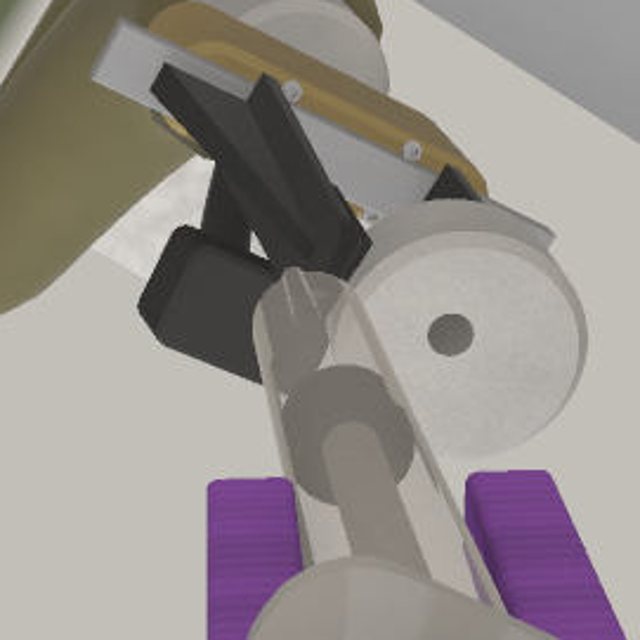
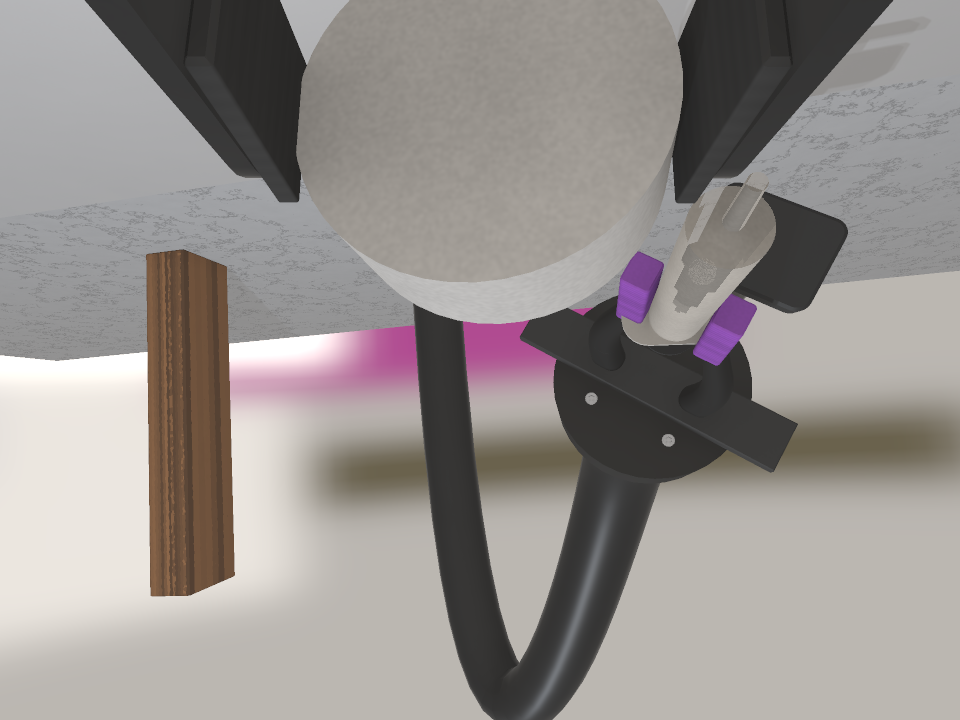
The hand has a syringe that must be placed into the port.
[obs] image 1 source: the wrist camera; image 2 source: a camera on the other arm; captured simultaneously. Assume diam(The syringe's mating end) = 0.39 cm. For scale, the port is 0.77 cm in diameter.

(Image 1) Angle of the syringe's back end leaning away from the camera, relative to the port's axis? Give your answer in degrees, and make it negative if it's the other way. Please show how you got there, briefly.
Tip at (292, 276)
50 mm back along its center line: (346, 434)
If it were straight, that would be at (323, 457)
The difference has a component of 15.6 px closer to the camera
At about 8.14 px/mm, that's 15.6 / 8.14 = 1.9 mm
Its back end leans asin(1.9 / 50) = 2° that way, so its tip points farther from the camera
Answer: -2

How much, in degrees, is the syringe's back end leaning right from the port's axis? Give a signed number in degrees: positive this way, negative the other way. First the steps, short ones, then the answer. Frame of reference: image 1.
Tip at (292, 276)
50 mm back along its center line: (346, 434)
If it were straight, that would be at (323, 457)
The difference has a component of 28.6 px right
At about 9.14 px/mm, that's 28.6 / 9.14 = 3.1 mm
Its back end leans asin(3.1 / 50) = 4° that way, so its tip points left
Answer: +4

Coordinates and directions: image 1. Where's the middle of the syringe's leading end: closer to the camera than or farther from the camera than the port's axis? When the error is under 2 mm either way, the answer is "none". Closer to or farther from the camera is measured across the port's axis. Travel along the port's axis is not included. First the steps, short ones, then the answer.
Image 1: tip at (292, 276), port at (450, 334)
Image 2: tip at (757, 181), port at (530, 158)
Let g be the gap along the axis, d the offset away from image 1's camera, and s the offset to the right in image 1
s ≈ -20.7 mm
In image 1 it looks -16.4 mm out along the axis: 0.47 g + 0.88 d + 0.09 s = -16.4
In image 2 it looks 31.7 mm across the axis (right is positive): -0.84 d - 0.55 s = 31.7
Solving: g = 14.4 mm, d = -24.2 mm
Answer: Closer

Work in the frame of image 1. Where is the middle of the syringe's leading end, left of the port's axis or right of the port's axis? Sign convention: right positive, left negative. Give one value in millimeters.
-20.7
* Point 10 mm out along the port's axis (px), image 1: (463, 363)
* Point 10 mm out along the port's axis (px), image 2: (538, 193)
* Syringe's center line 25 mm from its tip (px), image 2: (723, 238)
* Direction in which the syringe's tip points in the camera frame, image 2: [-0.17, -0.15, -0.97]
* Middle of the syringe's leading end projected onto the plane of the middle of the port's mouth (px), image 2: (785, 124)
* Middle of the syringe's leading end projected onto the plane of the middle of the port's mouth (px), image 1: (286, 239)

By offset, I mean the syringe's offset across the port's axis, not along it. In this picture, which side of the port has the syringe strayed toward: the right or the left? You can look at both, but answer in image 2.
It has strayed toward the right.

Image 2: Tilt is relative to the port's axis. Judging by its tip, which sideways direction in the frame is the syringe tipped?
Right

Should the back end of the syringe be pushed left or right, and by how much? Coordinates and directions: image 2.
Right, 2°
